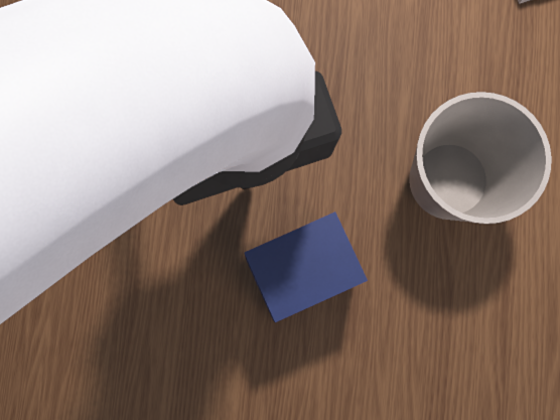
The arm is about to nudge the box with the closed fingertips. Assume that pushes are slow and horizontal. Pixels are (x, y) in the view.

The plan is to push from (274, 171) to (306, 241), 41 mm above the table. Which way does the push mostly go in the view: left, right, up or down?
down

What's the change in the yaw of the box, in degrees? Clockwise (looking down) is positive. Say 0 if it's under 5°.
10
